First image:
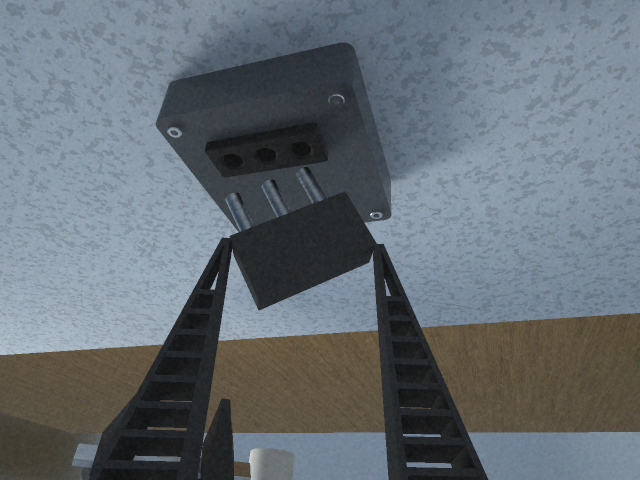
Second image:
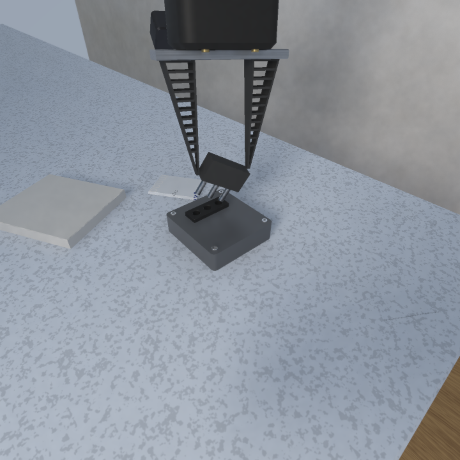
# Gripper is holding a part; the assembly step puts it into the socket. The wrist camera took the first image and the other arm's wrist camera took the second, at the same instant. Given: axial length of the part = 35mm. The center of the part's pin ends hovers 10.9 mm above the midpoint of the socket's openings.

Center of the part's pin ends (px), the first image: (268, 184)
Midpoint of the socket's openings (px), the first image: (266, 156)
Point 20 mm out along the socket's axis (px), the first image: (258, 205)
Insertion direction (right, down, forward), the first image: [0.06, -0.84, 0.54]
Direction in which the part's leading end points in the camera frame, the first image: [-0.44, -0.81, 0.39]
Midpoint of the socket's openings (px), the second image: (207, 207)
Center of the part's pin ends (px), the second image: (209, 196)
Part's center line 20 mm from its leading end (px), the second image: (220, 178)
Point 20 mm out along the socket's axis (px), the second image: (206, 187)
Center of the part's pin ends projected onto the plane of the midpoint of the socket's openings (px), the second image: (209, 207)
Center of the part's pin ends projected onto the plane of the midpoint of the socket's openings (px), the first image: (272, 158)
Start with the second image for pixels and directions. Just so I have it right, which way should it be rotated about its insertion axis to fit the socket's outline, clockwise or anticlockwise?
Anticlockwise
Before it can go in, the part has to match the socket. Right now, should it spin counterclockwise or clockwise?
counterclockwise
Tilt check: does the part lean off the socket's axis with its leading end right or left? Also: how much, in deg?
30° left
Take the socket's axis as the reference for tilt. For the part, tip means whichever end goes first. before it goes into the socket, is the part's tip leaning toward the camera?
yes
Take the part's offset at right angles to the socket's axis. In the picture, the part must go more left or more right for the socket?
More left
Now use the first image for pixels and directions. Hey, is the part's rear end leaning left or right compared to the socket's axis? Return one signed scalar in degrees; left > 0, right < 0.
-30
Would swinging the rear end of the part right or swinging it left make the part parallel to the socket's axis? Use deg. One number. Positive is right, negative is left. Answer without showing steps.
-30
